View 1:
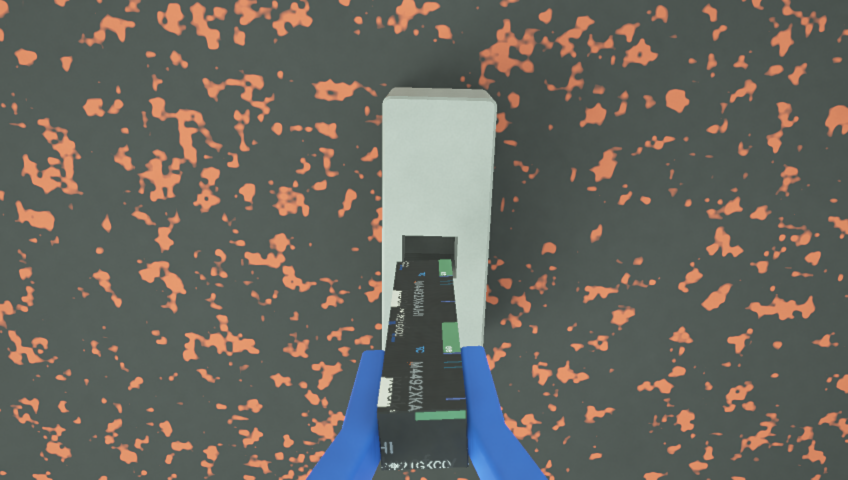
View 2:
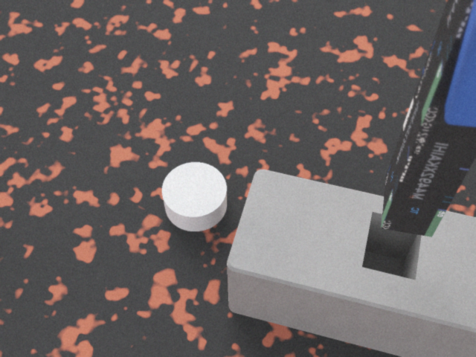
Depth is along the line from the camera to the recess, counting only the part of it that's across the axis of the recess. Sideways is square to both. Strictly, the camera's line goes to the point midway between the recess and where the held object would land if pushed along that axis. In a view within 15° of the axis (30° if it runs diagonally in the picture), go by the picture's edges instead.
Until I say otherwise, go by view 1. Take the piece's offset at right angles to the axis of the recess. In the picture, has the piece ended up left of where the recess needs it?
Yes
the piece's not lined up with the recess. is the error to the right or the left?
to the left
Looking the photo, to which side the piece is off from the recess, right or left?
Left
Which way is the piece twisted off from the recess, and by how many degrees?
Counterclockwise, 4°
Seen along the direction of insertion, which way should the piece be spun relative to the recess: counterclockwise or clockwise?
It should be spun clockwise.
